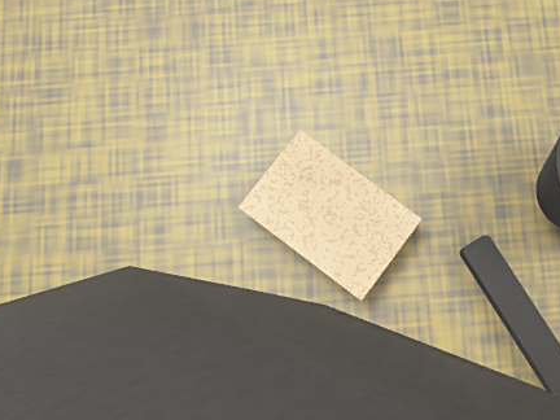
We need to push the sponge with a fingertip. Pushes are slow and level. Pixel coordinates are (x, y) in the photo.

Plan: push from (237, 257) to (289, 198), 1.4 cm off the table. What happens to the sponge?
It slides, and turns clockwise by about 35° (seen from above).
